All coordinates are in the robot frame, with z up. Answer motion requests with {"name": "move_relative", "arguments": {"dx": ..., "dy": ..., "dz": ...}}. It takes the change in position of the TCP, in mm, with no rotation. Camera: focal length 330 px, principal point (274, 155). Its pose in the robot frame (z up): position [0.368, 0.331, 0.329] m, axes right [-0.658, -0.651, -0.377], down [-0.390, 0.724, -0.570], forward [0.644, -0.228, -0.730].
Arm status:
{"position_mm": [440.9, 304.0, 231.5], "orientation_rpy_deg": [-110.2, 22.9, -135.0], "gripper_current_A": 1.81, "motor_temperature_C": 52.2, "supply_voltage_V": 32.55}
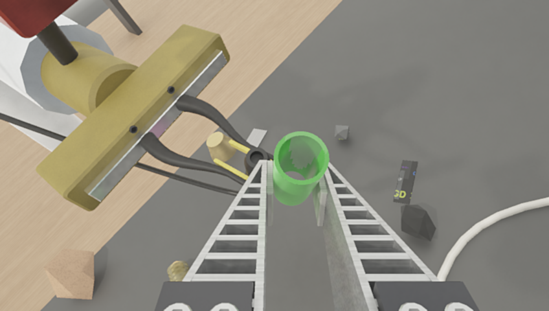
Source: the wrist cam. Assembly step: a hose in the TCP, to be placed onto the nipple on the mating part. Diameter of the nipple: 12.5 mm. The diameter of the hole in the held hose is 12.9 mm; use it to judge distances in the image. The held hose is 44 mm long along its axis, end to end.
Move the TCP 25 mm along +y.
{"name": "move_relative", "arguments": {"dx": 0.0, "dy": 25.0, "dz": 0.0}}
